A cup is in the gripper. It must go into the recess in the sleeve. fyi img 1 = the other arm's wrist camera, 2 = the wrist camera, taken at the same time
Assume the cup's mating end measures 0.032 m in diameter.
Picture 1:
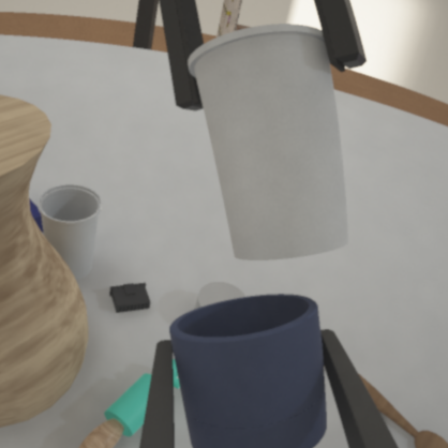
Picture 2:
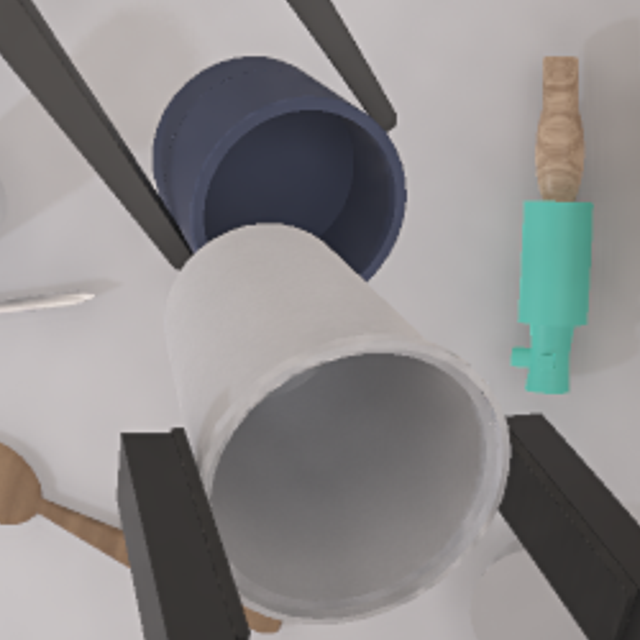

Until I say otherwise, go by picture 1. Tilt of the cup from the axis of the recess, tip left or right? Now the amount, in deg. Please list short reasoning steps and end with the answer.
Tip at (291, 248)
50 mm back along its center line: (263, 71)
If it were straight, that would be at (257, 73)
The difference has a component of 6.0 px right
At about 3.5 px/mm, that's 6.0 / 3.5 = 1.7 mm
Its back end leans asin(1.7 / 50) = 2° that way, so its tip points left
Answer: Left, 2°
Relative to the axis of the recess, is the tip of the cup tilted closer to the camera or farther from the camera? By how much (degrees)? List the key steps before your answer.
If it were straight, the cup would be seen about 83° from end-on
It's seen about 82° from end-on
Its back end leans 83 - 82 = 1° closer to the camera, so its tip points farther from the camera
Answer: Farther, 1°
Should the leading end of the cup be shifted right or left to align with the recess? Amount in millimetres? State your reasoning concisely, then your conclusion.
Tip at (291, 248), recess at (242, 313)
Gap along the axis ≈ 14.5 mm
Pushed straight in, it lands at (298, 298)
Its miss has a component of 56.9 px right
Scale that way ≈ 3.64 px/mm
Offset = 56.9 / 3.64 = 15.6 mm
Answer: Left, 15.6 mm
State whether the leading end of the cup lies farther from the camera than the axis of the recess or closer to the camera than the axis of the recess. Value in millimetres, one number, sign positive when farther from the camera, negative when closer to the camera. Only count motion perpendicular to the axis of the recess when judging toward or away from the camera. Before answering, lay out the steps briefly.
Picture 1: tip at (291, 248), recess at (242, 313)
Picture 2: tip at (259, 315), recess at (302, 209)
Let g be the gap along the axis, d the offset away from picture 1's camera, and s the offset to the right in picture 1
s ≈ 15.6 mm
In picture 1 it looks 15.5 mm out along the axis: 0.96 g + 0.27 d - 0.02 s = 15.5
In picture 2 it looks 7.8 mm out along the axis: 0.44 g + 0.85 d - 0.28 s = 7.8
Solving: g = 14.6 mm, d = 6.8 mm
Answer: 6.8
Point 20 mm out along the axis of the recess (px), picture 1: (231, 240)
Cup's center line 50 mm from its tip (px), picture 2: (345, 471)
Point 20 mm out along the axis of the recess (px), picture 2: (339, 249)
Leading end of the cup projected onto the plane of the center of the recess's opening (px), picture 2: (237, 282)
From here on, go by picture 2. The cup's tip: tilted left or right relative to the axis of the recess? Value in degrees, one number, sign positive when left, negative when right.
-2
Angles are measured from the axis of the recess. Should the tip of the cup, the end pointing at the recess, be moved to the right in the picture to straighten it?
No
